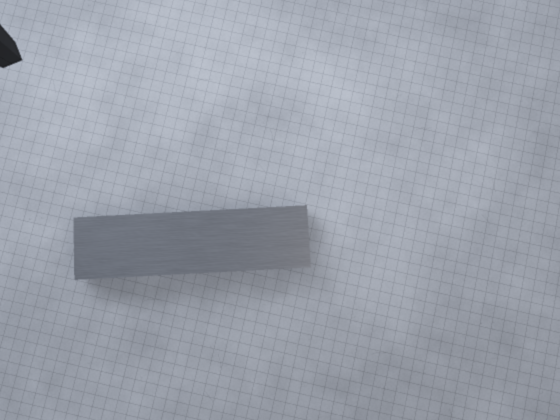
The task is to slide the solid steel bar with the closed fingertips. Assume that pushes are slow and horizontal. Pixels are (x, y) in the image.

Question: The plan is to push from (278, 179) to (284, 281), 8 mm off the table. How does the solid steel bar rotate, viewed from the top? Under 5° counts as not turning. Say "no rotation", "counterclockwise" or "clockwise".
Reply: clockwise

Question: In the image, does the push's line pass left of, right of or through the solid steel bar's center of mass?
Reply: Right of it

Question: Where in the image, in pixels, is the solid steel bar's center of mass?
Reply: (193, 242)

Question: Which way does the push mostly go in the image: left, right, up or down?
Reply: down
